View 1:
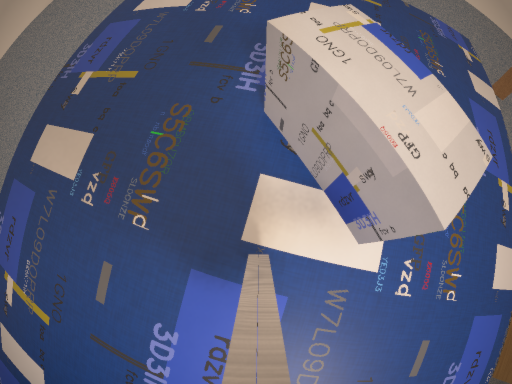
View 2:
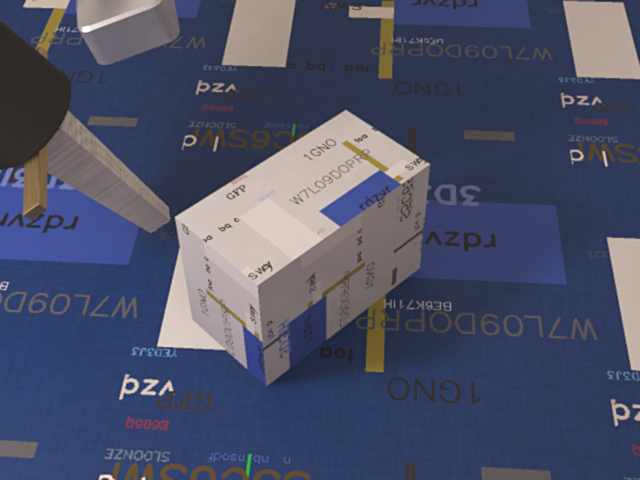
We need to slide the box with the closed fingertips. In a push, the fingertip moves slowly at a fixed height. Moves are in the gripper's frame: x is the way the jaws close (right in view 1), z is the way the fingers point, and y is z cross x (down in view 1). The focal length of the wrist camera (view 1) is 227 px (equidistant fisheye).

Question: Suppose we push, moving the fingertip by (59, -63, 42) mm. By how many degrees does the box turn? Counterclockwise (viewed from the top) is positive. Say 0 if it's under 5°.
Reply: 0

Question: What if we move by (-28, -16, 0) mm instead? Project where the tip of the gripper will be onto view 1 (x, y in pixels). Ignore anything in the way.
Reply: (207, 237)

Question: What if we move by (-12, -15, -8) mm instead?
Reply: (234, 248)

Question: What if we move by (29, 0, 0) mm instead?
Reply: (310, 262)

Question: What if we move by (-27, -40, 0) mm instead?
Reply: (205, 196)

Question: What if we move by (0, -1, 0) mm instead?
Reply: (258, 262)
